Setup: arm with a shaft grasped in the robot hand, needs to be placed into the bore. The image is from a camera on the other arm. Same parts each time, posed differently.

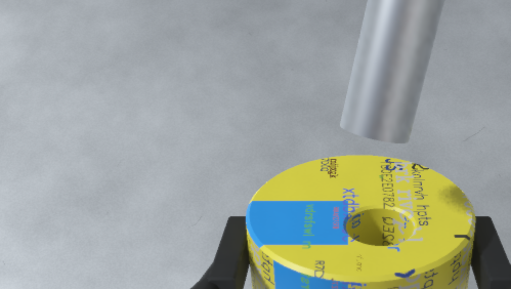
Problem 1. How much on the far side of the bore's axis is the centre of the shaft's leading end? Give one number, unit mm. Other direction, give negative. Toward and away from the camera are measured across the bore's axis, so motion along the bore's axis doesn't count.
+1
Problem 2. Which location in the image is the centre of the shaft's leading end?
(374, 133)
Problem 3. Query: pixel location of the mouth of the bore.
(380, 224)
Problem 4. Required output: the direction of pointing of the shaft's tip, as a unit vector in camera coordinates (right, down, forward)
[-0.22, 0.92, 0.32]

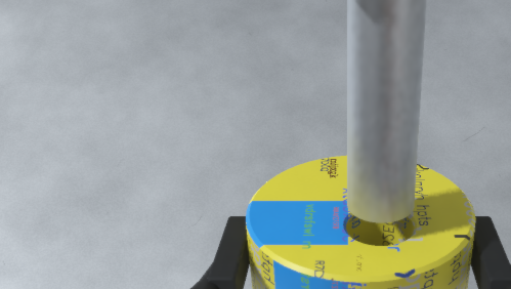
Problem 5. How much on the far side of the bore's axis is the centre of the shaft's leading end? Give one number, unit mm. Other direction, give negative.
0
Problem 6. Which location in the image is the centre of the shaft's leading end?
(380, 204)
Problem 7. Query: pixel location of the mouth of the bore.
(380, 224)
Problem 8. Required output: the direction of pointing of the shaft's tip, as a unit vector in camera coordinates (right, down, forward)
[0.00, 0.82, 0.58]

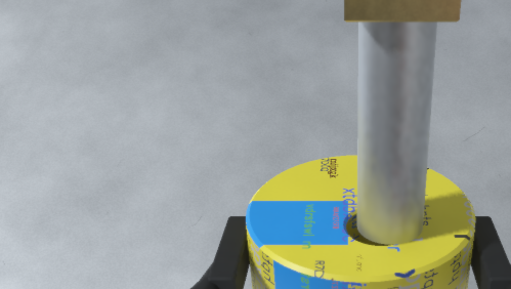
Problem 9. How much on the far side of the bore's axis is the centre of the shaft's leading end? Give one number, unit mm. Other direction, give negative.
0
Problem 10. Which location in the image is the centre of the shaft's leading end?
(389, 225)
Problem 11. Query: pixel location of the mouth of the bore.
(380, 224)
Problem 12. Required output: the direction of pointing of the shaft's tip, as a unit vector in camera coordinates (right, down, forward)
[0.00, 0.82, 0.58]

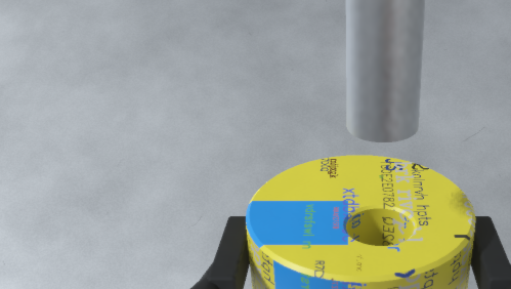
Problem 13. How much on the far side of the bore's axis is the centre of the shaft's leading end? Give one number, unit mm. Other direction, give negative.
0
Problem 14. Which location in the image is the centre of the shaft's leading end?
(382, 126)
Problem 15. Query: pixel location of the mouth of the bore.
(380, 224)
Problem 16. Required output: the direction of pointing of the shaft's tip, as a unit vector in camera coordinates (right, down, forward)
[0.01, 0.82, 0.58]
